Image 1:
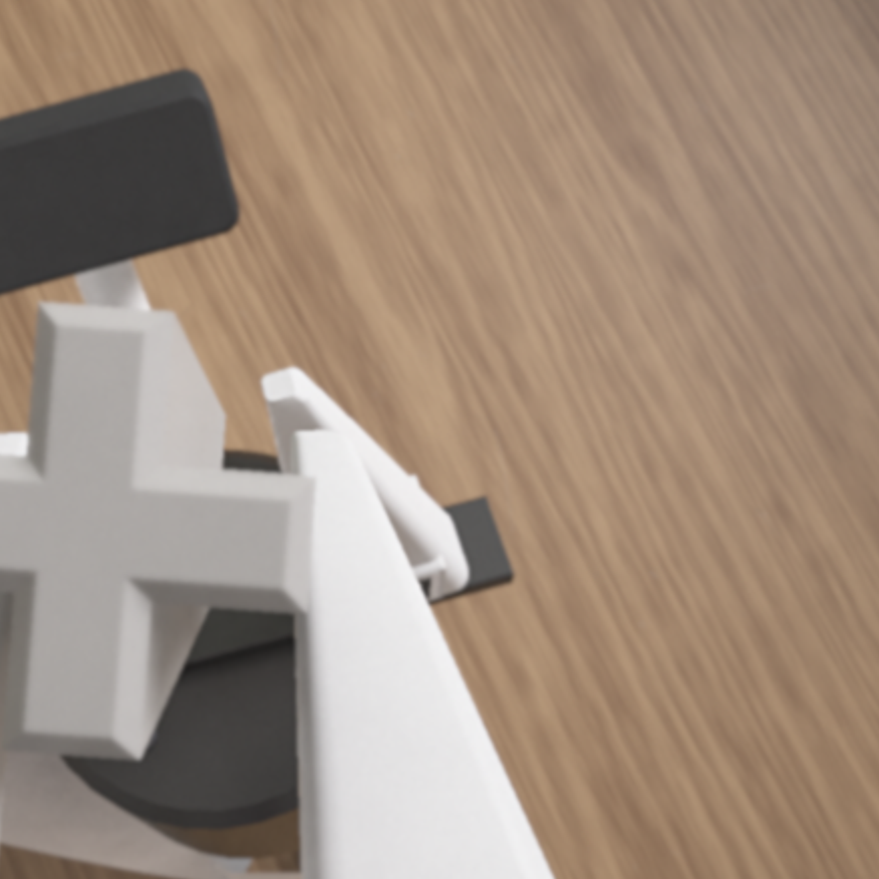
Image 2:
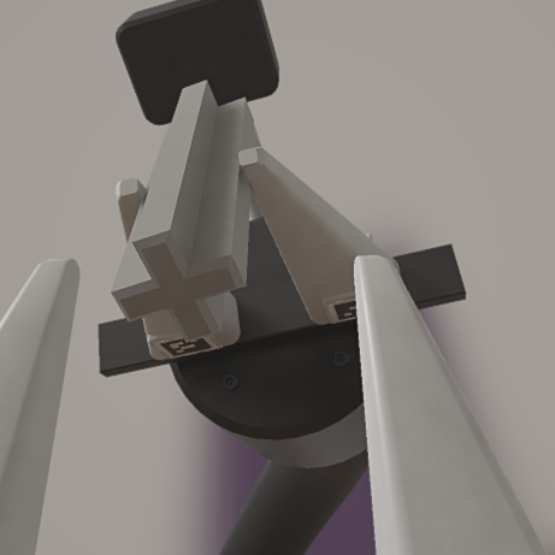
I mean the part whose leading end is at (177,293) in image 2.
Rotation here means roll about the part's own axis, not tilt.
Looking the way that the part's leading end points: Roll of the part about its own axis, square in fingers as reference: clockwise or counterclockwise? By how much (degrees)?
5° clockwise

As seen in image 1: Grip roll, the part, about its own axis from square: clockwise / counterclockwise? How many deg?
5° clockwise

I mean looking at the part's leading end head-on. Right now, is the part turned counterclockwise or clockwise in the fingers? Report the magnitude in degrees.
5° counterclockwise

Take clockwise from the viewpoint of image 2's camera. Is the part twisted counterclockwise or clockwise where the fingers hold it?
Counterclockwise

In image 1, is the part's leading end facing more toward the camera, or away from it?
Away
